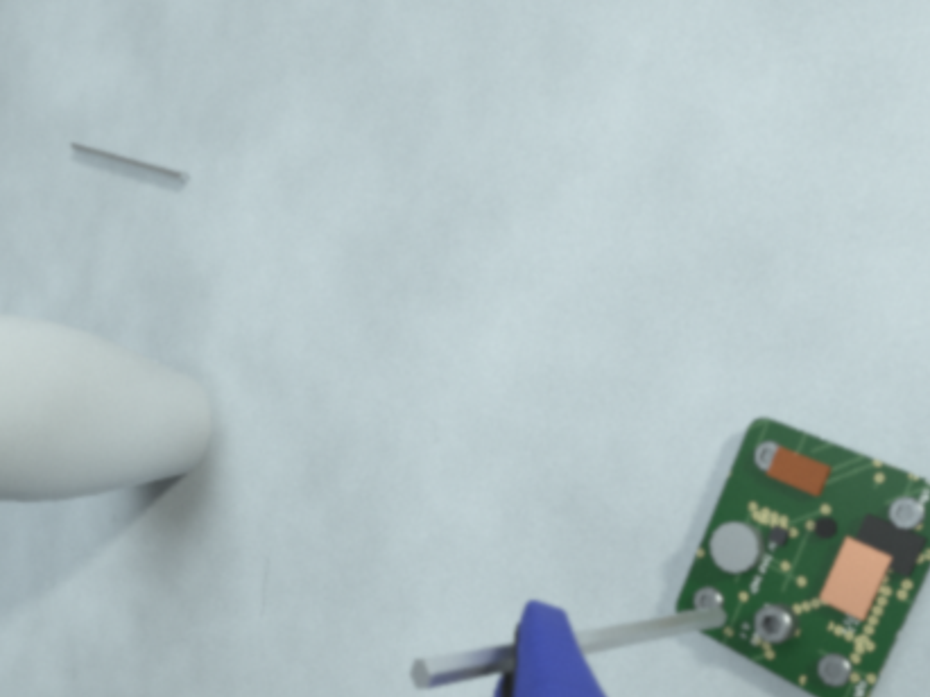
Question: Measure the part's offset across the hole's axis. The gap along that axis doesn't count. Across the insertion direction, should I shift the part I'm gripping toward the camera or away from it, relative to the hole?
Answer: I should shift it toward the camera.
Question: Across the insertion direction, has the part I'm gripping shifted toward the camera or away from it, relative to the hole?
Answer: It has shifted away from the camera.
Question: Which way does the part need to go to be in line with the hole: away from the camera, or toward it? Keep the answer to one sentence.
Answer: It needs to go toward the camera.
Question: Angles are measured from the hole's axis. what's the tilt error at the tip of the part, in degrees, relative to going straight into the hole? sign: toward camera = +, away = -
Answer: +2°
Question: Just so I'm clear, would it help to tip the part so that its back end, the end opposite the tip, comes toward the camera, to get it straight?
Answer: Yes
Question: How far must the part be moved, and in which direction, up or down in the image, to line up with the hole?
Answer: 3 mm down
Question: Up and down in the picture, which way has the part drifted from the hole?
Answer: Up
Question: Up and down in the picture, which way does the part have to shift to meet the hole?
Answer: Down
